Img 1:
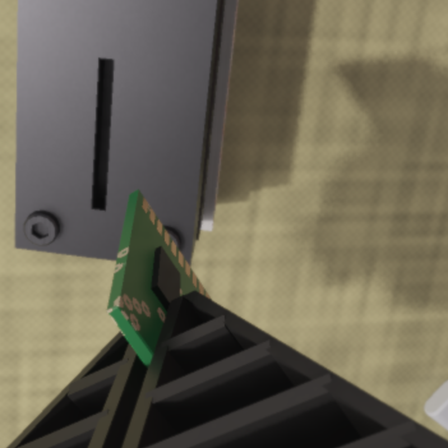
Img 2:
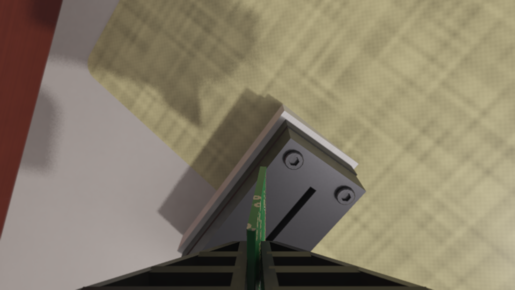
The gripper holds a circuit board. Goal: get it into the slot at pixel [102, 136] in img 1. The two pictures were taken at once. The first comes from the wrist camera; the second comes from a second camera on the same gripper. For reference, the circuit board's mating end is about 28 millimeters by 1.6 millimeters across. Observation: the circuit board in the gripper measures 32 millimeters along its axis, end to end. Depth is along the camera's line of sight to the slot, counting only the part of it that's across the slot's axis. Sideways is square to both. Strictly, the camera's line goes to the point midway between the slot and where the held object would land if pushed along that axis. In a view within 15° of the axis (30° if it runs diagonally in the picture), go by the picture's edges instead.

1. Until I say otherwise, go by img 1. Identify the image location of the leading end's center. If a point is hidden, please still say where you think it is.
x=183, y=264

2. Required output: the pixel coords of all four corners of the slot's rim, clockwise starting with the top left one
x=98, y=57, x=114, y=59, x=105, y=211, x=91, y=209

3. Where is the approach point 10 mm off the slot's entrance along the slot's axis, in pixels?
x=90, y=155

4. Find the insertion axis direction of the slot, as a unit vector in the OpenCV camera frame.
[0.11, -0.34, 0.93]

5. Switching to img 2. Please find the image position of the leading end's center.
x=262, y=214

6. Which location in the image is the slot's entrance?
x=288, y=217

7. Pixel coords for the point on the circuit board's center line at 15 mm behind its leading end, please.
x=258, y=244

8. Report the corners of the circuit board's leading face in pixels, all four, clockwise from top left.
x=260, y=166, x=266, y=166, x=265, y=258, x=259, y=258

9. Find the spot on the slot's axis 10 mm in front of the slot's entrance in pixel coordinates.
x=291, y=232

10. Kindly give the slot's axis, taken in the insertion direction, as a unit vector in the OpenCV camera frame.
[0.02, -0.32, 0.95]

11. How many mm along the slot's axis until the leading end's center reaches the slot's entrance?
28.2 mm

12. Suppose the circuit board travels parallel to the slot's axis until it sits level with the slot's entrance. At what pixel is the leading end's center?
x=262, y=172

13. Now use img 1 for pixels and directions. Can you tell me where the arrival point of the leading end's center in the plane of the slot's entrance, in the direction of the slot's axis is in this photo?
x=199, y=193

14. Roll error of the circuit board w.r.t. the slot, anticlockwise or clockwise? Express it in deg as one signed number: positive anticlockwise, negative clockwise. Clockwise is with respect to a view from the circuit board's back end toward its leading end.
36

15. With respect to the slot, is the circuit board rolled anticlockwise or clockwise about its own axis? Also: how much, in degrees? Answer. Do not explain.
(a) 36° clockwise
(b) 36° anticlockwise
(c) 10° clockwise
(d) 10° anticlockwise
b

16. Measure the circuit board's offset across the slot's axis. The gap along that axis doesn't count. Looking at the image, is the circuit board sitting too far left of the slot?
No

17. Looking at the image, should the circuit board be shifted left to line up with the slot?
Yes

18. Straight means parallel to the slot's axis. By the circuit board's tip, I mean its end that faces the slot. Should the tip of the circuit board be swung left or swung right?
It should be swung right.

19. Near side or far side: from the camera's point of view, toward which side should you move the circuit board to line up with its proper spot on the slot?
Near side

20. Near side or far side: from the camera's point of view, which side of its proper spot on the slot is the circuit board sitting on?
Far side
